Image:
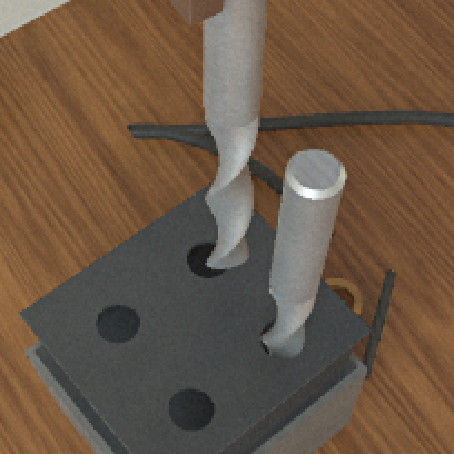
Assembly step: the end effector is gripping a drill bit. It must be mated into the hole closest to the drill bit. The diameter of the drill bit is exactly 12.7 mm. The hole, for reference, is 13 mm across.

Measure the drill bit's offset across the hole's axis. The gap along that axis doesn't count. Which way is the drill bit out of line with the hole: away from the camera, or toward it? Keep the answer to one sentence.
It is out of line toward the camera.
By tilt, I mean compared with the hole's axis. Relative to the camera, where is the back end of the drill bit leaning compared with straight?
Away from the camera
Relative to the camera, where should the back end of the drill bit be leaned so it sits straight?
Toward the camera
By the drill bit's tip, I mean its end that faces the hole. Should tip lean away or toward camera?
away
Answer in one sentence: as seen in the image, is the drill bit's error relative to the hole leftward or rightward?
Its error is rightward.
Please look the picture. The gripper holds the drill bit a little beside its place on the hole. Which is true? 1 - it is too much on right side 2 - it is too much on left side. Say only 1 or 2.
1
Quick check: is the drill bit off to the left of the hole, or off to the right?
It's off to the right.
